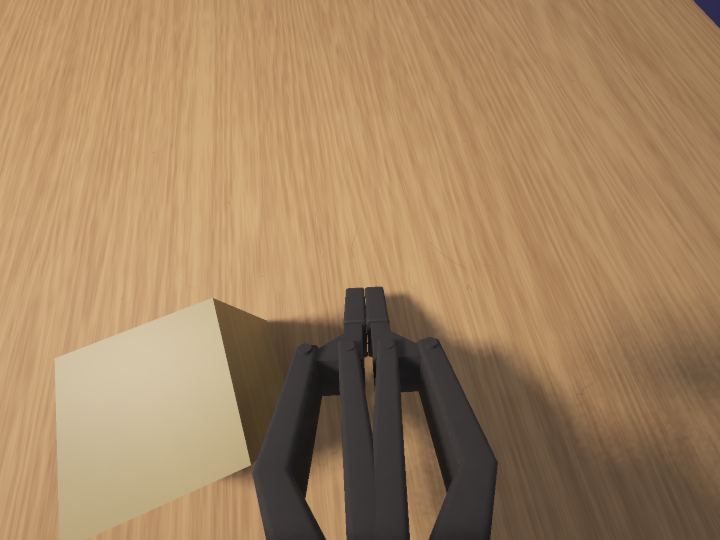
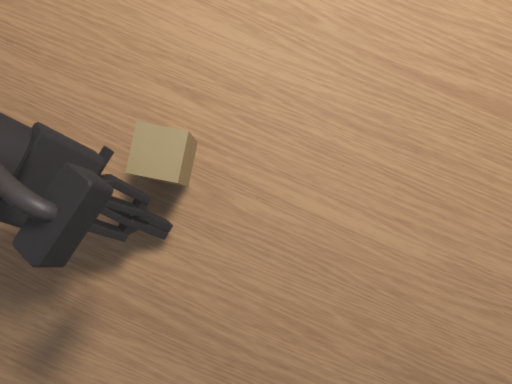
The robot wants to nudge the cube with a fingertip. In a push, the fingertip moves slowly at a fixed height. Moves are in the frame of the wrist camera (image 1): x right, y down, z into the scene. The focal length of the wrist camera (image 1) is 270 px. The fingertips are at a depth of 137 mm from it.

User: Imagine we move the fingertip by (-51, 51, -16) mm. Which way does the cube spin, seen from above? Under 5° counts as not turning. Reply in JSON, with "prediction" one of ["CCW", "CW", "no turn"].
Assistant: {"prediction": "CW"}

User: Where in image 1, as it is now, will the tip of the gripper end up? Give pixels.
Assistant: (252, 422)

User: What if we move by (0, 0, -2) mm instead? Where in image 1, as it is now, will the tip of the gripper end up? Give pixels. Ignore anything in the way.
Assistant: (365, 304)
